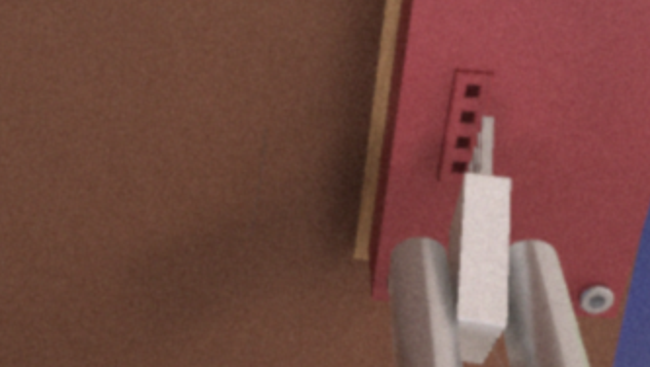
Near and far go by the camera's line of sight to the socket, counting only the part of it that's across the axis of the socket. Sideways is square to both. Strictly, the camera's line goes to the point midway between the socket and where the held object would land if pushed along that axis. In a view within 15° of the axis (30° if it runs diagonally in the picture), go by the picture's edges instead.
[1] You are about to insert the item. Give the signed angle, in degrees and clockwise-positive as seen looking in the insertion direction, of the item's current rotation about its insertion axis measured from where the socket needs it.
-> -3.7°

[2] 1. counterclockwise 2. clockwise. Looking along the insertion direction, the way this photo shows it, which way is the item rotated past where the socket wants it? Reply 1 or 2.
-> 1

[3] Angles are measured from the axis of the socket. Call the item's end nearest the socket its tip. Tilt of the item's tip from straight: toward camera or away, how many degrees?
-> Toward, 27.9°

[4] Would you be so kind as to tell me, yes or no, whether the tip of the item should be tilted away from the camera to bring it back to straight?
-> Yes

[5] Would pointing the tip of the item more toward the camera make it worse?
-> Yes

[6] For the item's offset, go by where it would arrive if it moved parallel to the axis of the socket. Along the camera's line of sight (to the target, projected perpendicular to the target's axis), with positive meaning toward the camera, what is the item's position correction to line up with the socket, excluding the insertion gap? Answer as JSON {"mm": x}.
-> {"mm": -4.3}

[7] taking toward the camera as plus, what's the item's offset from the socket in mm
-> +4.3 mm

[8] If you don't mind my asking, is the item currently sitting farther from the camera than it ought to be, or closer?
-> closer

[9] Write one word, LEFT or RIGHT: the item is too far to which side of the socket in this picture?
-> RIGHT

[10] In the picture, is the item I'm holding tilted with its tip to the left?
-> No

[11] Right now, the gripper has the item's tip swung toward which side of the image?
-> Right

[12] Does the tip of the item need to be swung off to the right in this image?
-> No.
